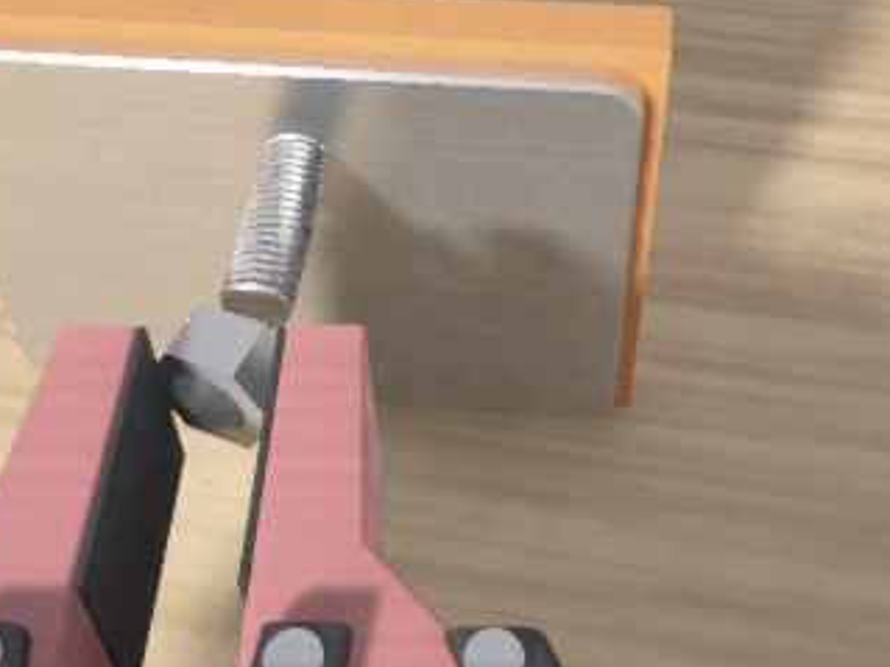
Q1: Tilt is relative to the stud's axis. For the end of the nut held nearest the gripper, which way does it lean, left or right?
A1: left
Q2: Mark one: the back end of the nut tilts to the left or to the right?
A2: left
